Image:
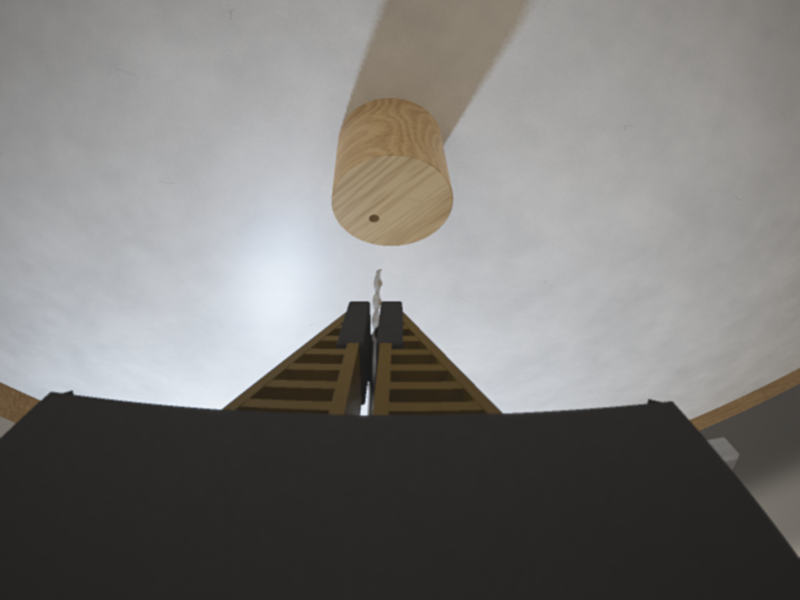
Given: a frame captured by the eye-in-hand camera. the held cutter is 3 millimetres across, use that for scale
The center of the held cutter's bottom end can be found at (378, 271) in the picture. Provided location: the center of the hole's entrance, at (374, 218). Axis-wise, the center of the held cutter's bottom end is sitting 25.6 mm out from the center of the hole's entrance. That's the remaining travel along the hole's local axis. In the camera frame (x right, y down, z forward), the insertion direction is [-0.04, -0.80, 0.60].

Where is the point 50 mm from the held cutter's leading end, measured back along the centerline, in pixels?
(372, 409)
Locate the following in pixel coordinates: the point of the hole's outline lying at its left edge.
(368, 218)
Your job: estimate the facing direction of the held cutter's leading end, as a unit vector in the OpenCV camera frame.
[0.00, -0.77, 0.64]
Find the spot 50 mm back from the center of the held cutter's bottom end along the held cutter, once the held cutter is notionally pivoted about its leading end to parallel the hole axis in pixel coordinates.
(381, 413)
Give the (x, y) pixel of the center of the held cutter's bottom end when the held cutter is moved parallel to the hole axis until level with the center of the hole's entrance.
(378, 218)
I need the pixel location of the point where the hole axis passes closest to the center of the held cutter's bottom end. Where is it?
(374, 271)
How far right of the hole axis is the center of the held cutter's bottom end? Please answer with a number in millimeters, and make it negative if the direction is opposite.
+1.5
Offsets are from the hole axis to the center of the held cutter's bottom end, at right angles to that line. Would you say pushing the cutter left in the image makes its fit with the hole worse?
No
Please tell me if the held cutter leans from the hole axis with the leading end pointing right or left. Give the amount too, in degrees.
right, 2.5°
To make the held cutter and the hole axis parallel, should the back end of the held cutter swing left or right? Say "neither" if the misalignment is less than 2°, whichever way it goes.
right
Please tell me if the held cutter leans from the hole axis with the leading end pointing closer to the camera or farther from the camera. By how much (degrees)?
farther, 3.0°
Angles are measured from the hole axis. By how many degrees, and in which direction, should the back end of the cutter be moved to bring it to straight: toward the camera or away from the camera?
3.0°, away from the camera
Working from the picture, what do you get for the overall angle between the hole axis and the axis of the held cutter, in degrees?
3.9°
